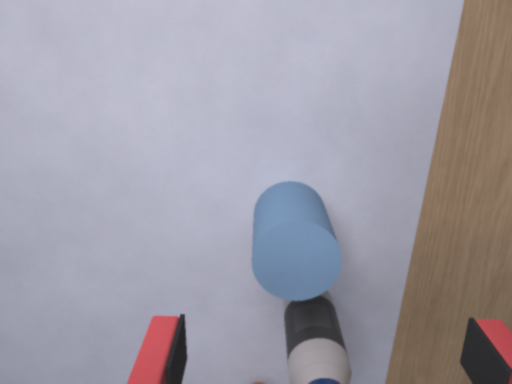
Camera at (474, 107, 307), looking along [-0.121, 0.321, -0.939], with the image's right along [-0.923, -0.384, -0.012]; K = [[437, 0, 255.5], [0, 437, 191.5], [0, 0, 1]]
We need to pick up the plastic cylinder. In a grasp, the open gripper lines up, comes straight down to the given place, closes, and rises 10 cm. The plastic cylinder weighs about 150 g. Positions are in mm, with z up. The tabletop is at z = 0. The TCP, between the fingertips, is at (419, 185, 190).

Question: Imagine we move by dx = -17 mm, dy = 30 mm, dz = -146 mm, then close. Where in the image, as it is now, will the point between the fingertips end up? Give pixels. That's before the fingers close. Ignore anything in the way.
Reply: (298, 236)

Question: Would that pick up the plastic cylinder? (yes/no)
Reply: yes
